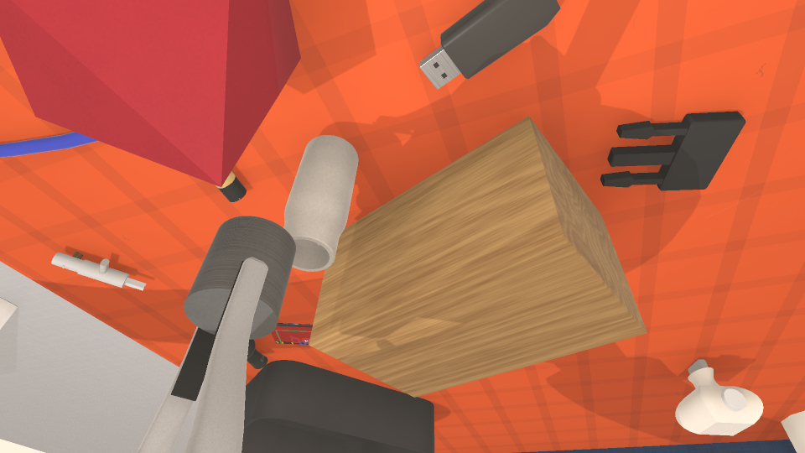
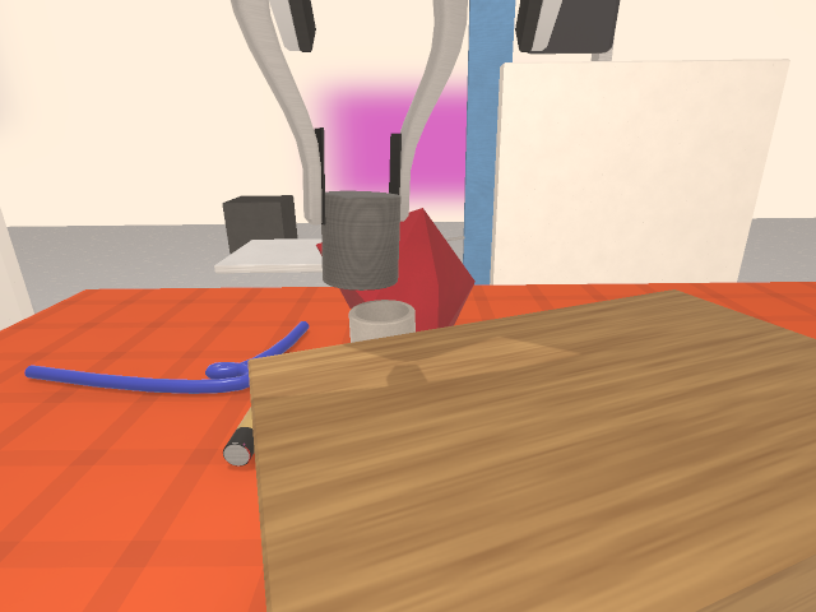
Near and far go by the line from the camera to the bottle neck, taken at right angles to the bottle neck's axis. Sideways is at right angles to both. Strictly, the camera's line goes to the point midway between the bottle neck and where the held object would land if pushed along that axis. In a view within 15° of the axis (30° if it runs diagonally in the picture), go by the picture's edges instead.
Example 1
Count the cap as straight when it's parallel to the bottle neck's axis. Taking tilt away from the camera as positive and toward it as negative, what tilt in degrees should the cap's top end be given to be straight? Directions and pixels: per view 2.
-2°
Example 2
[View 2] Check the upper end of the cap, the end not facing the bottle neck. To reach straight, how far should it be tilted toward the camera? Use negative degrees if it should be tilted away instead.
2°
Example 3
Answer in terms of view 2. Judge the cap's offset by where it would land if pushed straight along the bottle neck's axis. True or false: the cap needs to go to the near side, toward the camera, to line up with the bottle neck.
True
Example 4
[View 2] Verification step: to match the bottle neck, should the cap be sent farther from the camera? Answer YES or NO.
NO
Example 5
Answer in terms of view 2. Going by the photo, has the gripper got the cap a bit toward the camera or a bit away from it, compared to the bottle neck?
A bit away from the camera, 17.7 mm.
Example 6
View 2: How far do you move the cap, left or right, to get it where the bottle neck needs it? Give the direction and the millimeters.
7.0 mm right
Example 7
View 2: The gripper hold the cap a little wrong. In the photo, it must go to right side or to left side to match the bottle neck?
Right side
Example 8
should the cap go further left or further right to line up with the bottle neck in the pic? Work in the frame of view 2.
further right
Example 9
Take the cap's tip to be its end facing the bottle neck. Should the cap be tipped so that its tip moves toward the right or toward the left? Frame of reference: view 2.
Its tip should move toward the right.
